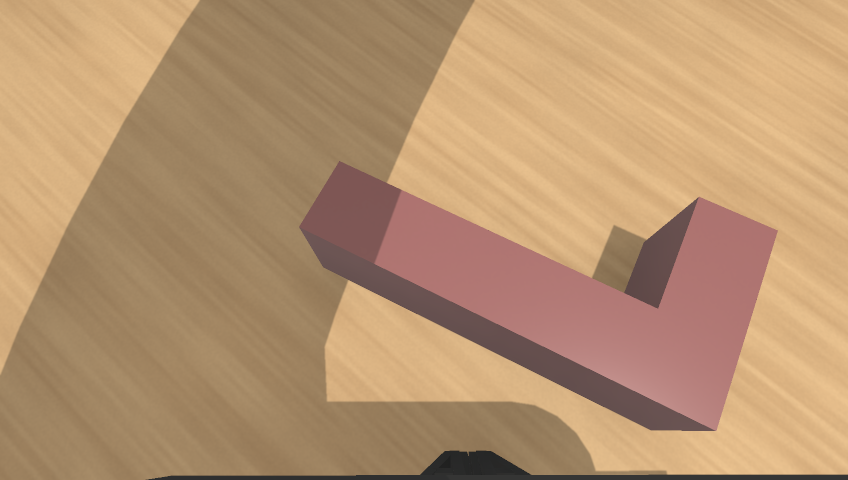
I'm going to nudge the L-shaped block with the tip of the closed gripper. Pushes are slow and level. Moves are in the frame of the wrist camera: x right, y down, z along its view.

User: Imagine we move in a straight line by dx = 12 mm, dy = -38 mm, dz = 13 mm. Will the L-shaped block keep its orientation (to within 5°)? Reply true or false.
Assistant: false
